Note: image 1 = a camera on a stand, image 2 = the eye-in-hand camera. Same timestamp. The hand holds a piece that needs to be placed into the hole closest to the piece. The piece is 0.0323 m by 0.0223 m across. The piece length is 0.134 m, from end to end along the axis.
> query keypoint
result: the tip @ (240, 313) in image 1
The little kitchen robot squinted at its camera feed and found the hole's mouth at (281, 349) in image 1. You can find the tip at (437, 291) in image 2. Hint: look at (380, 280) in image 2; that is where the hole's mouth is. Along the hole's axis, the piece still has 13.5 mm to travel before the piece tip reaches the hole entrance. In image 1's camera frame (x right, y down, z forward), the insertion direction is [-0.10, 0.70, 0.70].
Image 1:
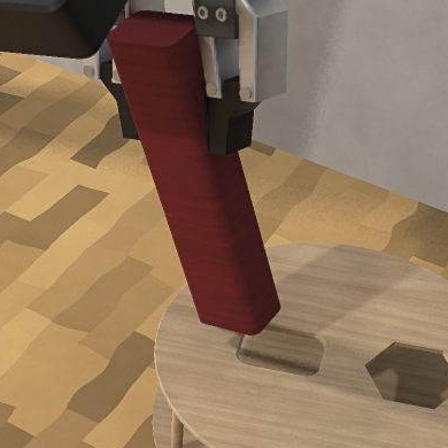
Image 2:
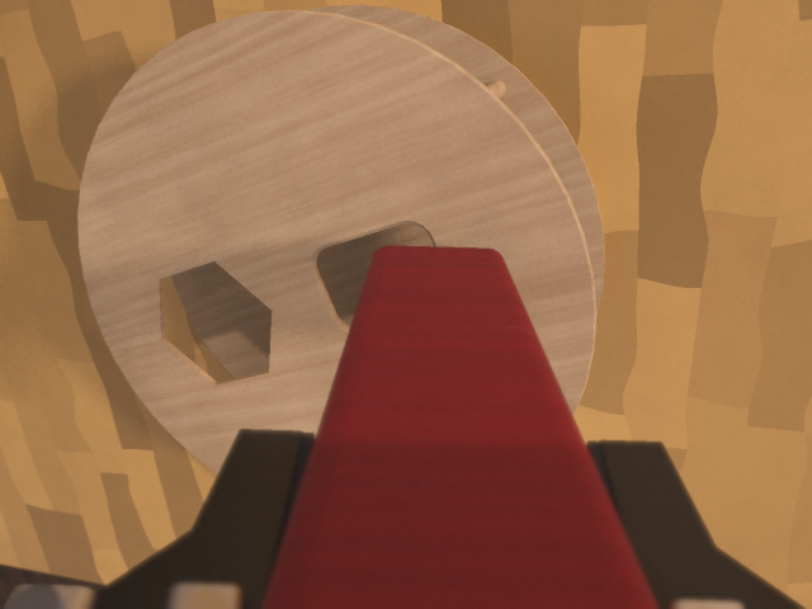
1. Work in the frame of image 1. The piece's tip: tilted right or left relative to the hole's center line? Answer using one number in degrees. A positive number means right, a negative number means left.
17.3
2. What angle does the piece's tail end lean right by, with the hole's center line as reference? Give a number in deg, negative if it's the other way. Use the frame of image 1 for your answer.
-17.3
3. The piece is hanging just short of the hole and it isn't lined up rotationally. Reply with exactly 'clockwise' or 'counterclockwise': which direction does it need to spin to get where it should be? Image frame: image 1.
counterclockwise
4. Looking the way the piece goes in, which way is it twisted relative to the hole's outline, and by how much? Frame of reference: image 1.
Clockwise, 22.1°
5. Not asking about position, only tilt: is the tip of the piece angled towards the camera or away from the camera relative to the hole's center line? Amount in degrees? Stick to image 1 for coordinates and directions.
towards, 1.3°
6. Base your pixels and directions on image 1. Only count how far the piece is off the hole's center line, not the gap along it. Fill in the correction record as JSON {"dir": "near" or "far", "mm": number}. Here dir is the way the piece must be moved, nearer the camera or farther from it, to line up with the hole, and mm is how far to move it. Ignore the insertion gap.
{"dir": "near", "mm": 5}
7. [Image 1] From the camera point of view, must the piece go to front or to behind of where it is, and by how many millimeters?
To front, 5 mm
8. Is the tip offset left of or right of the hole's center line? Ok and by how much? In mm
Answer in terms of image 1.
left, 20 mm
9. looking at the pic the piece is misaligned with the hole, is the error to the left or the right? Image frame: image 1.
to the left
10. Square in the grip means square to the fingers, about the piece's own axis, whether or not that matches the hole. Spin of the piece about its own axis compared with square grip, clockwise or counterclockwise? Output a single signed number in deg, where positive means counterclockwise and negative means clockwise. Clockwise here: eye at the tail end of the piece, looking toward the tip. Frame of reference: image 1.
0.0
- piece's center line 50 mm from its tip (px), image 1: (211, 218)
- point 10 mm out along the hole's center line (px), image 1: (283, 332)
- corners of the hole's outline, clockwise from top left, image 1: (247, 322), (326, 337), (317, 376), (235, 360)
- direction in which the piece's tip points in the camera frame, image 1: [0.20, 0.72, 0.67]
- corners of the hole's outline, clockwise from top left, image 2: (306, 254), (421, 218), (455, 307), (342, 335)
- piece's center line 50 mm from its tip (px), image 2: (441, 371)
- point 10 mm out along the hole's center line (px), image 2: (367, 294)
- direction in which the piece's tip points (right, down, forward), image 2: [0.02, -0.32, 0.95]
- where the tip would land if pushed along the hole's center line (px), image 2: (450, 271)
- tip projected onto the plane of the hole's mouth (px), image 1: (238, 336)
